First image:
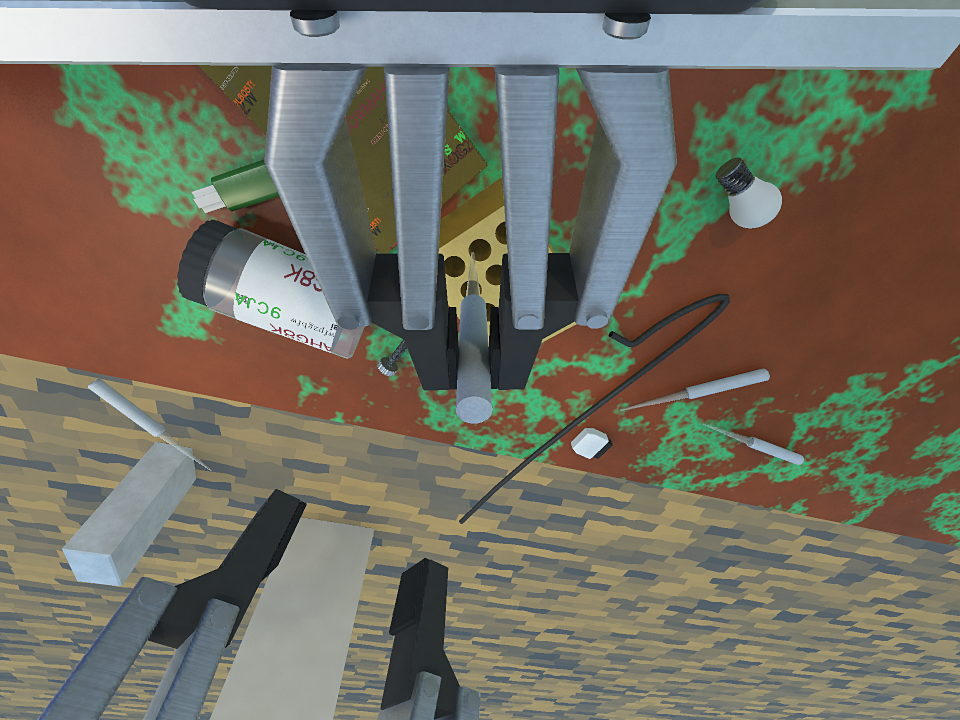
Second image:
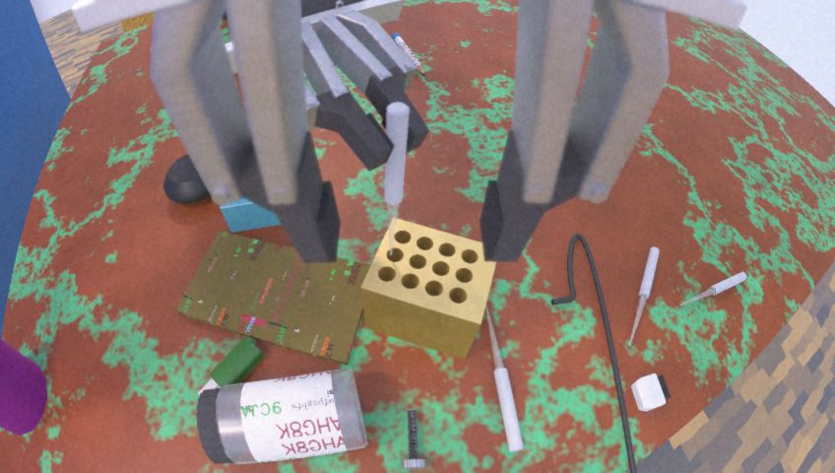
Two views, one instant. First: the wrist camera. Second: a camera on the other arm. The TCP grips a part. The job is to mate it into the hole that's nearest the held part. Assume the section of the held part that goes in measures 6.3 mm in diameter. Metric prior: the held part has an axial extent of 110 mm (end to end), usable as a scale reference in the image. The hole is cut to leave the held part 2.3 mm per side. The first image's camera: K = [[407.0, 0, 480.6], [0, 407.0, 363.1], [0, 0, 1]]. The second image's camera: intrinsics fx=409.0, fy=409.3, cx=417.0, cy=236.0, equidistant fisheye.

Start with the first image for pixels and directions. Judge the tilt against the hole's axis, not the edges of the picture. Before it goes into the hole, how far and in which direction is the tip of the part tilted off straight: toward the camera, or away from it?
1.5° toward the camera
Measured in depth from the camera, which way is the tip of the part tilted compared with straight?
Toward the camera
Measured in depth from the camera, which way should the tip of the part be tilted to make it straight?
Away from the camera
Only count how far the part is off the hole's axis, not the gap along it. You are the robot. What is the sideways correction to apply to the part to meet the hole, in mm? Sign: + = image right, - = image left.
+3.4 mm
